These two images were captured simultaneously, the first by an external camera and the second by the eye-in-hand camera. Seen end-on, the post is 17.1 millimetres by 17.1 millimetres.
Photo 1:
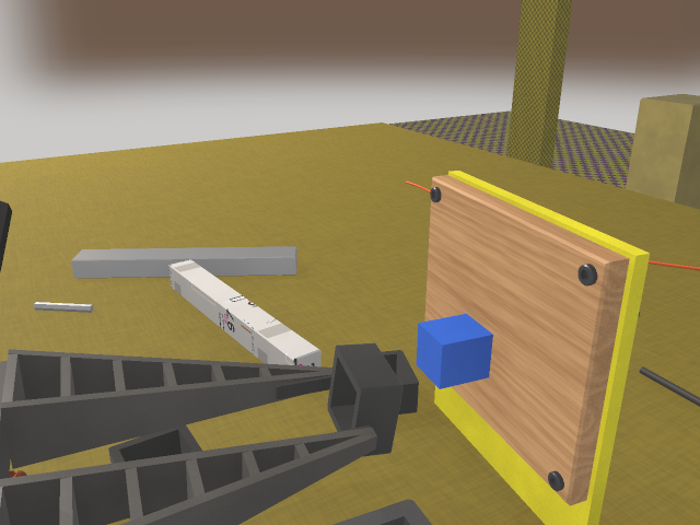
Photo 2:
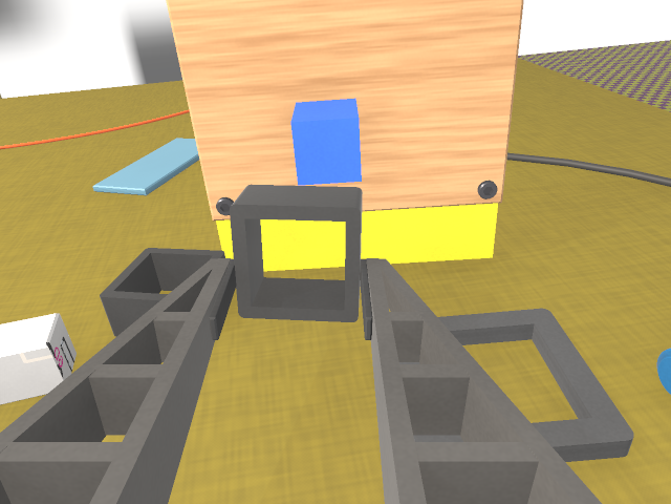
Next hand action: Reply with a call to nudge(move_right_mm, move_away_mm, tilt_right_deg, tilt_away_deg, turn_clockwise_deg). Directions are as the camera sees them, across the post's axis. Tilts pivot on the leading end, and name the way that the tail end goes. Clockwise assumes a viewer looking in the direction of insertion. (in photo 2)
nudge(4.1, -18.5, 5, 6, -4)
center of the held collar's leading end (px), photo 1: (382, 396)
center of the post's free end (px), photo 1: (428, 355)
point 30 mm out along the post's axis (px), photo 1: (348, 372)
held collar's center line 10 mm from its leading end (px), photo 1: (356, 398)
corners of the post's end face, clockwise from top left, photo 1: (418, 322), (442, 345), (439, 389), (416, 364)
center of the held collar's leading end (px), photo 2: (304, 240)
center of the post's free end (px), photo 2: (327, 152)
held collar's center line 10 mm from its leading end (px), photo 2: (299, 256)
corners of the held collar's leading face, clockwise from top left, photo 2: (245, 183), (362, 186), (359, 291), (252, 287)
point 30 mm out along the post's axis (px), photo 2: (325, 201)
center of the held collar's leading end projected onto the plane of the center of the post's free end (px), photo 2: (307, 215)
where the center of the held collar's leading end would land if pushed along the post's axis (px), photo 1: (417, 388)
